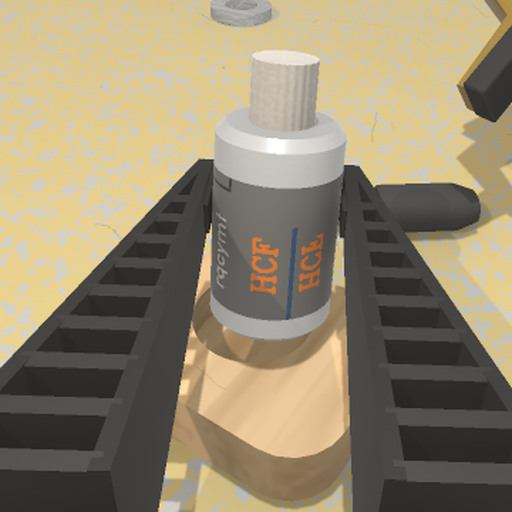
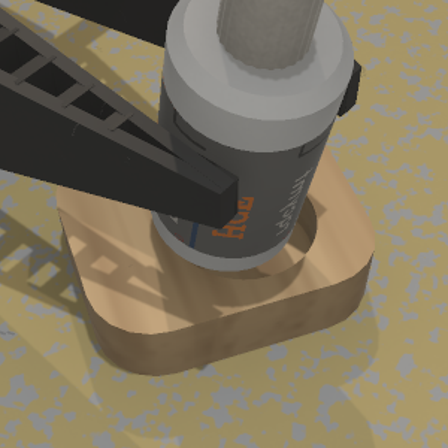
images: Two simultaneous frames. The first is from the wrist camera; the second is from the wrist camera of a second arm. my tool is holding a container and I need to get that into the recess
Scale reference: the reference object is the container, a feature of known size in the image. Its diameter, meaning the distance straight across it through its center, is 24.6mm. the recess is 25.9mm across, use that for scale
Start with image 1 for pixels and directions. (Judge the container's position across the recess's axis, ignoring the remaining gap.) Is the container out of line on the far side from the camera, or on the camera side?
On the camera side, 2 mm.
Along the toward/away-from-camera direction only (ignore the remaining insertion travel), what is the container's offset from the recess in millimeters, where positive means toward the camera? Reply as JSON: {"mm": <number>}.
{"mm": 2}
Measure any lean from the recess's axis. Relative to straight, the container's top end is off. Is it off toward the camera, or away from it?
away
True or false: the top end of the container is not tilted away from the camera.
False
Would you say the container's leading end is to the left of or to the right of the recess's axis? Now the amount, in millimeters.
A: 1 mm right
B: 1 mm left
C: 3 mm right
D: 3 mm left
C
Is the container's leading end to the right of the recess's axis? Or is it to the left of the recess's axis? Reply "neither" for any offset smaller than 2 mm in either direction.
Right
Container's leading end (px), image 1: (269, 311)
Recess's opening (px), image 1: (253, 314)
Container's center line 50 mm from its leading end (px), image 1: (284, 76)
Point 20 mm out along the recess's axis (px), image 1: (254, 241)
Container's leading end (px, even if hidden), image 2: (221, 214)
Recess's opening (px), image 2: (243, 221)
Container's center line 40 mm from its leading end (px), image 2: (262, 40)
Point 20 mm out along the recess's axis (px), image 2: (245, 134)
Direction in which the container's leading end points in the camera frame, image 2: [-0.14, 0.40, 0.90]
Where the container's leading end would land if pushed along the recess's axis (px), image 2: (221, 227)
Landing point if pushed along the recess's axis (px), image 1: (269, 322)
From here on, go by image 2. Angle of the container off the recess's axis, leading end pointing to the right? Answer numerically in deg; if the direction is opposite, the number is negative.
-8
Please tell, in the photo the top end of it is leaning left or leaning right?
right
